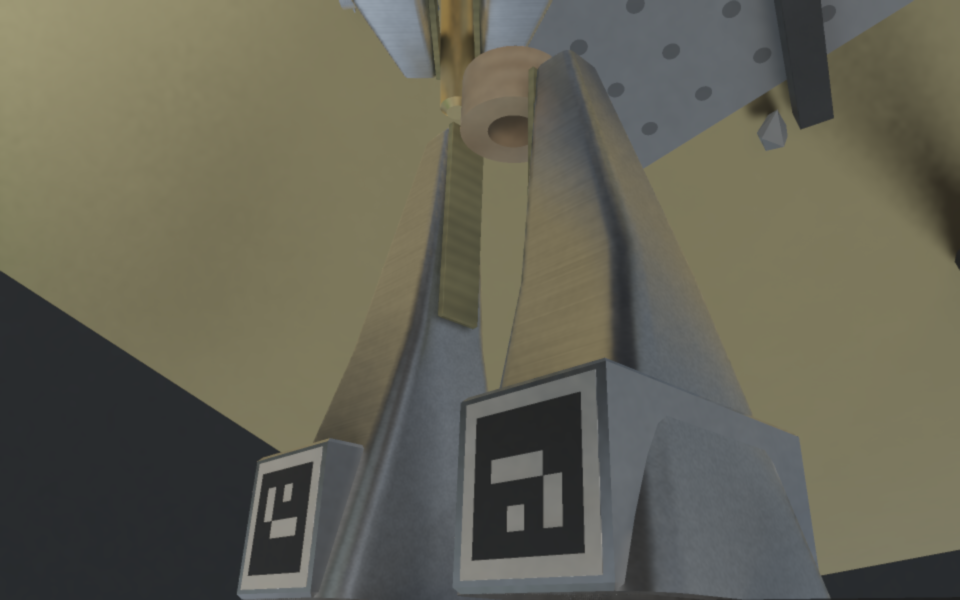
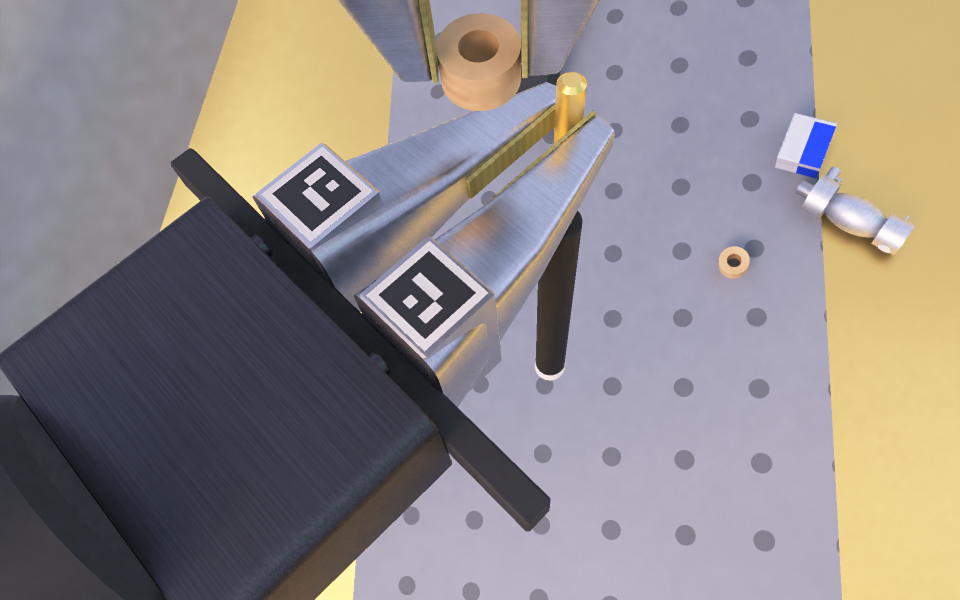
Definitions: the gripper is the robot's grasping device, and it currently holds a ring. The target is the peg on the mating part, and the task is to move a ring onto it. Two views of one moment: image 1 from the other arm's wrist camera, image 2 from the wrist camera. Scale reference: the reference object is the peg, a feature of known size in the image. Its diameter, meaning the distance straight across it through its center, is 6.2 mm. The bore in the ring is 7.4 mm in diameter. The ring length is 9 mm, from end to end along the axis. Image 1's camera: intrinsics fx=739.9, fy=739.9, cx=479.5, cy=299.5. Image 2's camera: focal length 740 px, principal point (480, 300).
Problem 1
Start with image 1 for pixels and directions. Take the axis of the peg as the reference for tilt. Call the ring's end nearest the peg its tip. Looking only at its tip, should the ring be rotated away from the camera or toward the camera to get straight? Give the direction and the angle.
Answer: Toward the camera, 3°
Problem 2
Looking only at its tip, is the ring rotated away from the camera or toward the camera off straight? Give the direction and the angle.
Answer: Away from the camera, 3°
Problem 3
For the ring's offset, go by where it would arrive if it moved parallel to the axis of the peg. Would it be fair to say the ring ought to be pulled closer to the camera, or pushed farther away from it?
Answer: pushed
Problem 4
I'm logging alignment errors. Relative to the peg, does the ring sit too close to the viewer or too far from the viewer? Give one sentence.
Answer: It sits too close to the viewer.
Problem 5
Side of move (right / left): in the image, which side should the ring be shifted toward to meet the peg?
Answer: Left
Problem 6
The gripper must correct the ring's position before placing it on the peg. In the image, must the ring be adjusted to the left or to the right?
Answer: To the left
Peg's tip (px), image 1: (458, 112)
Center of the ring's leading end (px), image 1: (514, 81)
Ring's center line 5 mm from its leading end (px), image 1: (513, 108)
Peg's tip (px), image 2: (572, 79)
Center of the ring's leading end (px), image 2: (481, 79)
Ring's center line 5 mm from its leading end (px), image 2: (479, 61)
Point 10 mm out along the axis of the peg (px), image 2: (574, 42)
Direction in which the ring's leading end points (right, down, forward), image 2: [0.06, 0.38, 0.92]
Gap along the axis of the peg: 6.7 mm
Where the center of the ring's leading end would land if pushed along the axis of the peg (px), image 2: (483, 102)
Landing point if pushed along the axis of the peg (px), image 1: (512, 45)
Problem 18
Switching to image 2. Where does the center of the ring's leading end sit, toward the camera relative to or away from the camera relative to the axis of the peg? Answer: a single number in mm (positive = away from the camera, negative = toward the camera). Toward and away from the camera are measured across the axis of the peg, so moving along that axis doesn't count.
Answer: -5.6
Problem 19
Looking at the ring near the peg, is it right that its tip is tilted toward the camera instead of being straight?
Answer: No
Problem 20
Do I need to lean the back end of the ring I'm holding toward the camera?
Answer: No.
